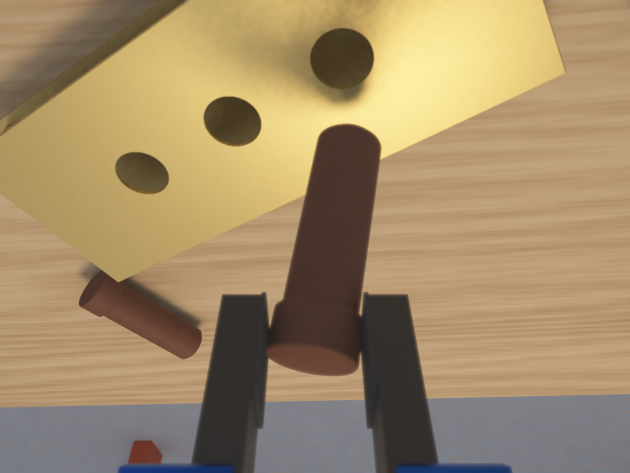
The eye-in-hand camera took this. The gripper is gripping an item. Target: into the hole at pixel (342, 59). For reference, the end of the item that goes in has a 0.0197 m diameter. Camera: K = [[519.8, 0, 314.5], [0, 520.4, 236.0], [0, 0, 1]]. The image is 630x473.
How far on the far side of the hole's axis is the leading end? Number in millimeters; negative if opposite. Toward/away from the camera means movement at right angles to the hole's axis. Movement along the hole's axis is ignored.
15.3
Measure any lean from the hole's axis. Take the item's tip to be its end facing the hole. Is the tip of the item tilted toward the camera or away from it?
toward
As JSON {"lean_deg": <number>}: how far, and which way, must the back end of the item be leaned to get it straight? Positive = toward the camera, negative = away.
{"lean_deg": 15}
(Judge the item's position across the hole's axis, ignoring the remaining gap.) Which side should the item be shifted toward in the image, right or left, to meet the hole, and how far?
Left, 2.0 mm
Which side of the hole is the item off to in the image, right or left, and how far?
Right, 2.0 mm
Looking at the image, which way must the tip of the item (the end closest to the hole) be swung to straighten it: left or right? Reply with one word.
left
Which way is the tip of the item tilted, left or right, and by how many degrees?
Right, 9 degrees
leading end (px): [349, 141]
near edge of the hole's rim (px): [341, 28]
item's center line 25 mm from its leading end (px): [337, 209]
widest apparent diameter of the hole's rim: 64 px
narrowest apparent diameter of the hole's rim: 61 px
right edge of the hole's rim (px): [374, 58]
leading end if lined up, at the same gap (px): [342, 96]
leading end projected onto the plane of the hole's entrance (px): [348, 103]
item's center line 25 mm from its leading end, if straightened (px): [351, 194]
